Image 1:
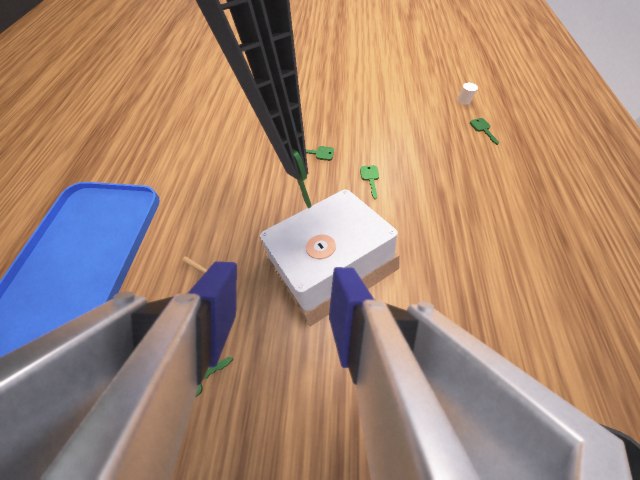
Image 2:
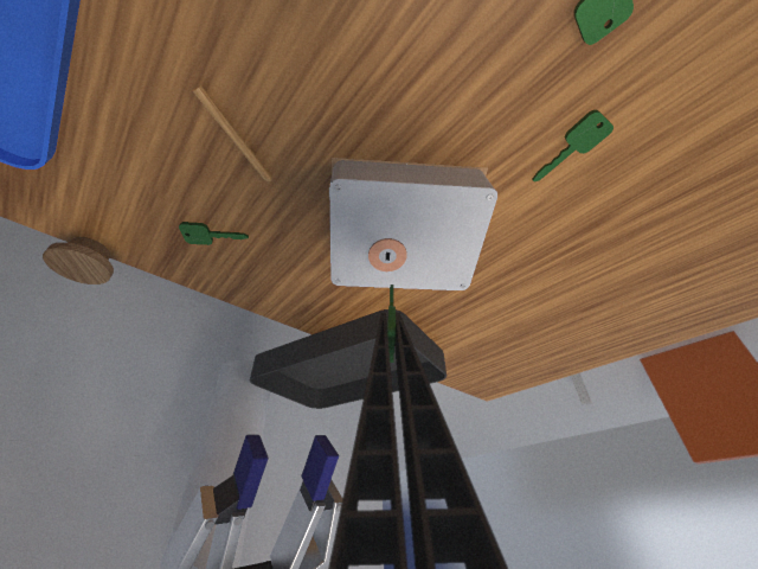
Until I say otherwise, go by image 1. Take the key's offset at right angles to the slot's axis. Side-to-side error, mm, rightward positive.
-3.0 mm
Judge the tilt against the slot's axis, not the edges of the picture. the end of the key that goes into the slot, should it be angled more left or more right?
left
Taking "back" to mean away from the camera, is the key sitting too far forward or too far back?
too far back
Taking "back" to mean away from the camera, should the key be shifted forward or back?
forward
